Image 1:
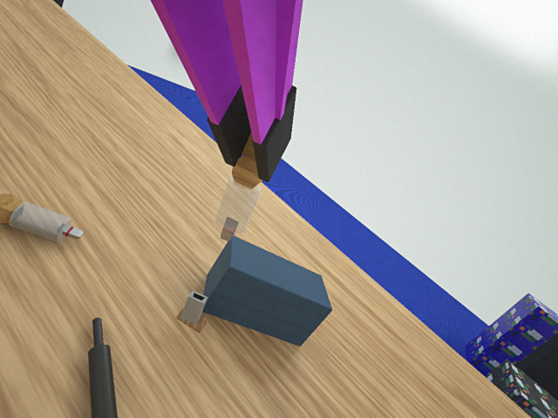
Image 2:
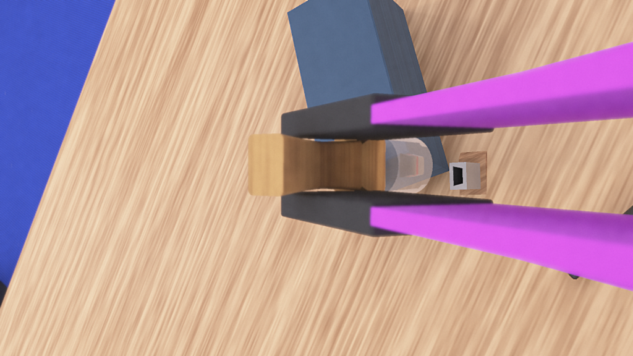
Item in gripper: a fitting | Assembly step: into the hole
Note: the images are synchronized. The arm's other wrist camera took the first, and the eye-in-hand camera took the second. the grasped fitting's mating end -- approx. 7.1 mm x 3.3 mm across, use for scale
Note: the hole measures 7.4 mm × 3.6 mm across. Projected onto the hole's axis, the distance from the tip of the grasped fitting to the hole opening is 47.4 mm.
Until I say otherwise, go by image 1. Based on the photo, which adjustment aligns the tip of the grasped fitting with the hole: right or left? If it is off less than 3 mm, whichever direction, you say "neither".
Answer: neither
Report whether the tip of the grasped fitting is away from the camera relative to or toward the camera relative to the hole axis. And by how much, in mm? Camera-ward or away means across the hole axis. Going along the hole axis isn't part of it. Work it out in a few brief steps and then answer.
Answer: Image 1: tip at [225, 239], hole at [198, 296]
Image 2: tip at [420, 165], hole at [457, 175]
Let g be the gap along the axis, d the offset away from image 1's camera, and s the offset to the right in image 1
s ≈ 1.9 mm
In image 1 it looks 33.1 mm out along the axis: 0.76 g + 0.64 d = 33.1
In image 2 it looks 11.6 mm out along the axis: 0.33 g + 0.92 d + 0.22 s = 11.6
Solving: g = 47.7 mm, d = -5.0 mm
So: toward, 5.0 mm
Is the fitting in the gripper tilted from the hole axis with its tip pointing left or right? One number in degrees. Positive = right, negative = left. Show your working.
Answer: Tip at [225, 239]
30 mm back along its center line: [242, 191]
If it were straight, that would be at [244, 191]
The difference has a component of 1.7 px left
At about 1.96 px/mm, that's 1.7 / 1.96 = 0.9 mm
Its rear end leans asin(0.9 / 30) = 2° that way, so its tip points right
So: 2
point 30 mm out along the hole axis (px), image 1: [213, 258]
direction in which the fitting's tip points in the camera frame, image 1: [-0.37, 0.85, 0.38]
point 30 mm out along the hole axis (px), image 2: [428, 175]
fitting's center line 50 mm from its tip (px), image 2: [344, 165]
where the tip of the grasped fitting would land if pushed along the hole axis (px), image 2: [468, 168]
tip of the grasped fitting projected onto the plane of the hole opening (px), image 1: [199, 302]
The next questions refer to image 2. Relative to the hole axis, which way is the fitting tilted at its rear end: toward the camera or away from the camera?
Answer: toward
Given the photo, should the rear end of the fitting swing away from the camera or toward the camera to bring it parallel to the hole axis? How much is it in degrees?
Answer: away, 2°
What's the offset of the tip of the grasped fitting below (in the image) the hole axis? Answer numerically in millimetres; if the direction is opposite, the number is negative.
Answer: -3.1
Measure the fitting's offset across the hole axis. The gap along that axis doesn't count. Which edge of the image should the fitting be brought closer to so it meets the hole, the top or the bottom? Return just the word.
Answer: bottom
